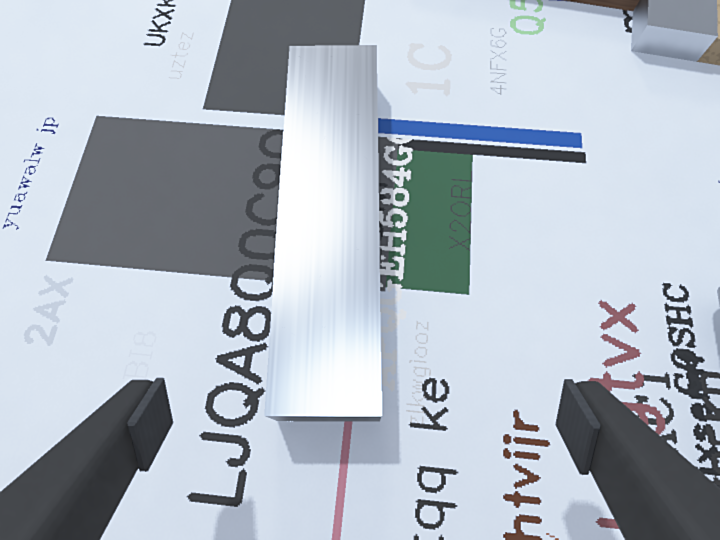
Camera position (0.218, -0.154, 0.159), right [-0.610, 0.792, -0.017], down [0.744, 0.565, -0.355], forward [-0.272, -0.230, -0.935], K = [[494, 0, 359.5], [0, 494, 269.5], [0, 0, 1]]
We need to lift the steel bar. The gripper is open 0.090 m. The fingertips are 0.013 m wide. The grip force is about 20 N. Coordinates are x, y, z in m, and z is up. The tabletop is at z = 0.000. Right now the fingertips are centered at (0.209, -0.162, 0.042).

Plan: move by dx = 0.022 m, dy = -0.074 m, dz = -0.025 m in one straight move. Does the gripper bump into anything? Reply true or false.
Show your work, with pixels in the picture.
Path of the gripper's tip: (362, 400) to (123, 314)
Height above the table: 0.042 m to 0.017 m
After 0.056 m, a finger hits the steel bar at (347, 355).
Answer: true
